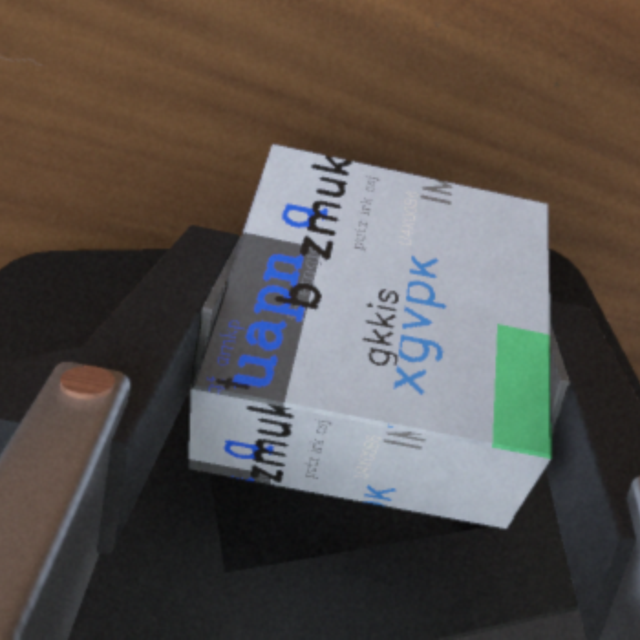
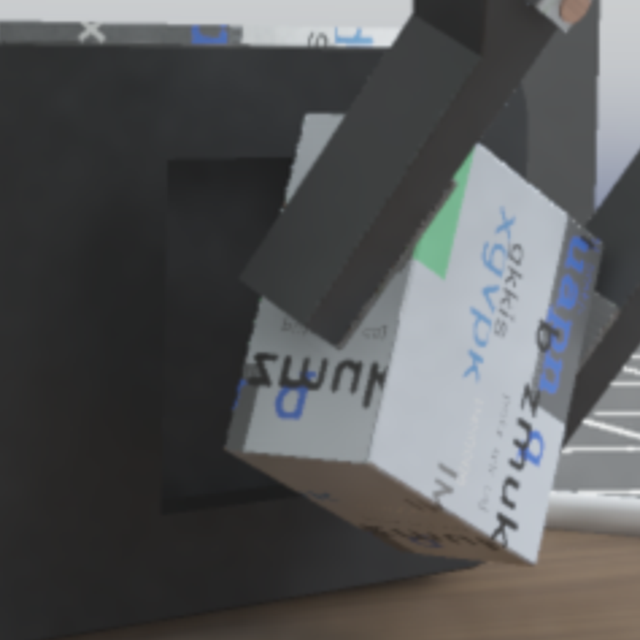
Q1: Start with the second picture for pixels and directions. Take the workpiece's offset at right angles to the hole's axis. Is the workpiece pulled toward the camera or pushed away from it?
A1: pulled
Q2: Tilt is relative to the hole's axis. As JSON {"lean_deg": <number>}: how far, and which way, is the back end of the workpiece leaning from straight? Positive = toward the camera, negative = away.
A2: {"lean_deg": -7}
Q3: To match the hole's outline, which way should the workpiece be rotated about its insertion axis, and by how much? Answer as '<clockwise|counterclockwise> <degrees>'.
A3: counterclockwise 23
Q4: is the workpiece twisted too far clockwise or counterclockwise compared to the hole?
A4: clockwise
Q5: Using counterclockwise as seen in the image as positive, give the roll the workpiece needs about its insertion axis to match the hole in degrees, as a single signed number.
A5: 23
